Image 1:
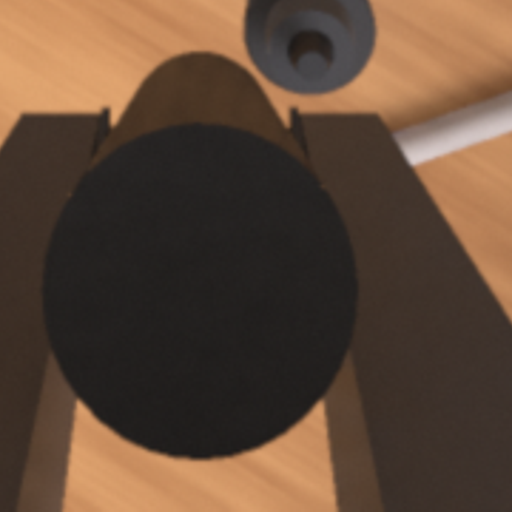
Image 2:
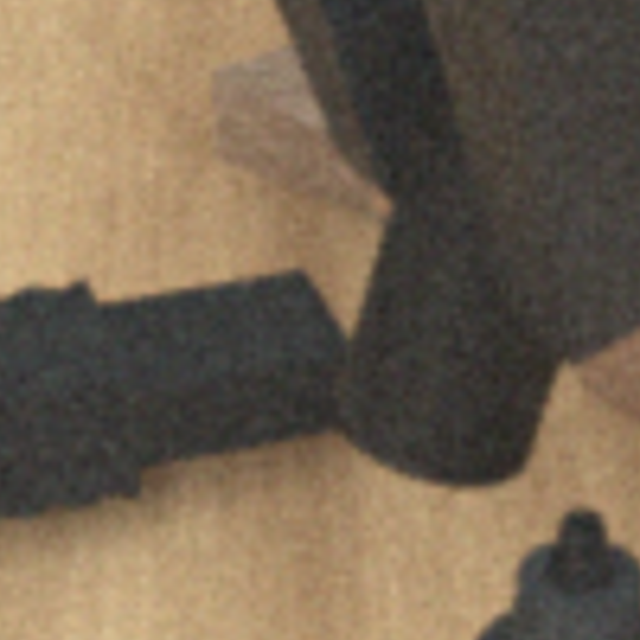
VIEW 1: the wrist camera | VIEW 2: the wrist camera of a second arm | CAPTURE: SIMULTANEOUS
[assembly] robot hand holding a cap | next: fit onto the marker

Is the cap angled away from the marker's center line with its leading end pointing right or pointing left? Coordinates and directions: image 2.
left
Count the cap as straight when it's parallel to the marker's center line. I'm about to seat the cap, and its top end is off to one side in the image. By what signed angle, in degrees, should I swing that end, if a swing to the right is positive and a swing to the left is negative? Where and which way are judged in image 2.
-15°
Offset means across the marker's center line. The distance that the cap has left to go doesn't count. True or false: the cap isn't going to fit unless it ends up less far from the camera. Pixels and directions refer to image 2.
True
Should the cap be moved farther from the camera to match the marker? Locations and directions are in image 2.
No
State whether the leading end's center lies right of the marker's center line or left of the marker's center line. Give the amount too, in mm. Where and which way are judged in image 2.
12.0 mm left
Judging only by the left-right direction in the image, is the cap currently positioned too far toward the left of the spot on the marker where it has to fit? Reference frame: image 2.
Yes
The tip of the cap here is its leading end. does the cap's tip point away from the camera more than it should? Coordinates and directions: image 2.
no
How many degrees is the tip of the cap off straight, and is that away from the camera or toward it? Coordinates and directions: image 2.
4°, toward the camera
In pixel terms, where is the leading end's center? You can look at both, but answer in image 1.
[200, 125]
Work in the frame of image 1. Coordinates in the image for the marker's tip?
[312, 67]
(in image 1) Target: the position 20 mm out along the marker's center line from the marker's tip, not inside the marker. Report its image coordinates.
[318, 143]
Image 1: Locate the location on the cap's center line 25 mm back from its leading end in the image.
[200, 171]
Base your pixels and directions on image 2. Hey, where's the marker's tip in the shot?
[583, 520]
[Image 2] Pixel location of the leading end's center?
[429, 433]
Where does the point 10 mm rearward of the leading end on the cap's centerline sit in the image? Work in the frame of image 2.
[465, 323]
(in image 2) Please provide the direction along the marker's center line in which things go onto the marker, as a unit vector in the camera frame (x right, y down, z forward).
[-0.01, 0.85, 0.52]
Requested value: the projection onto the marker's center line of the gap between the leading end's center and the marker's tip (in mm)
3.2
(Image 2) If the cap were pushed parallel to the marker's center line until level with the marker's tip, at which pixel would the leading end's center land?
[429, 468]
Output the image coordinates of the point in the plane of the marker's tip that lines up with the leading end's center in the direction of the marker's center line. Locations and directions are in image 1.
[202, 113]
